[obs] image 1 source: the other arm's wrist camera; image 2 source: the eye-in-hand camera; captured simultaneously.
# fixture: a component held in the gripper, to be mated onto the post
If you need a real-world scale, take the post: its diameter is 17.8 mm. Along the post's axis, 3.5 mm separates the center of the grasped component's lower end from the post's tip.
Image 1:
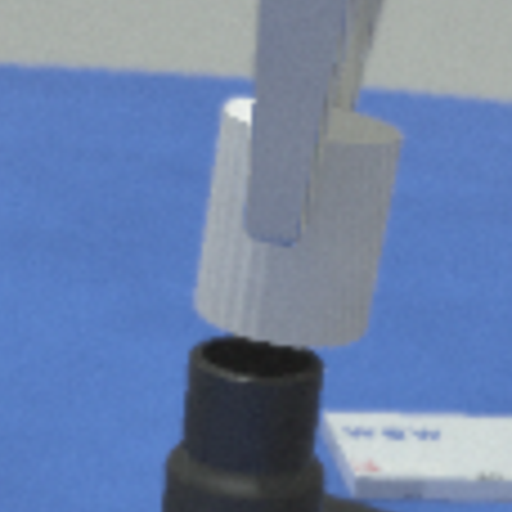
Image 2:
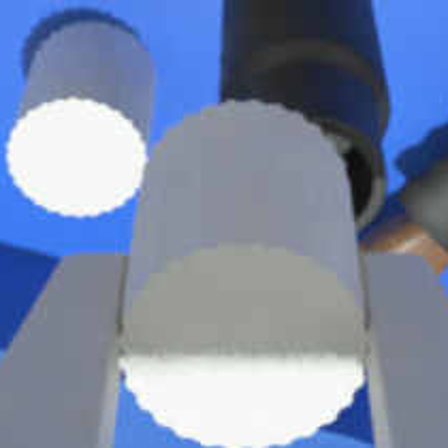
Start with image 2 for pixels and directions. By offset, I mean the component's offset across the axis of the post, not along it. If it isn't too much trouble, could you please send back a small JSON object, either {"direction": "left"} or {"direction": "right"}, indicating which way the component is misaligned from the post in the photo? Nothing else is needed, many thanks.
{"direction": "left"}
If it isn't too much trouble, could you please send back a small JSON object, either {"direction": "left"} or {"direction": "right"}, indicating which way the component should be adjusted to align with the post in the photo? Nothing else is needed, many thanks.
{"direction": "right"}
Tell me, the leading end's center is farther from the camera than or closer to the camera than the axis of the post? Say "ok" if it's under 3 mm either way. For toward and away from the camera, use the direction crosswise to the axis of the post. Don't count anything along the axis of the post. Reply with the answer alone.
ok
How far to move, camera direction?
1.8 mm away from the camera.
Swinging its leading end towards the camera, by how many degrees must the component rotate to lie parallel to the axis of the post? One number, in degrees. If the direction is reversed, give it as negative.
3
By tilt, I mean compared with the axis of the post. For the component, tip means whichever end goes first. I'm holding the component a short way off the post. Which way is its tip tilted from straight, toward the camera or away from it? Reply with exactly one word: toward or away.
away
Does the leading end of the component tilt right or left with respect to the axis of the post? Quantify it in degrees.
0°
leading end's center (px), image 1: (280,315)
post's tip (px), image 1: (257,356)
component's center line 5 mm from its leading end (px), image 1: (286,280)
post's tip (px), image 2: (309,185)
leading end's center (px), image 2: (244,192)
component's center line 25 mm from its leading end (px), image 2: (244,336)
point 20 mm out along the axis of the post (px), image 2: (318,301)
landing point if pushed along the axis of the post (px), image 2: (244,174)
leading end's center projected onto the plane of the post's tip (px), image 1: (277,340)
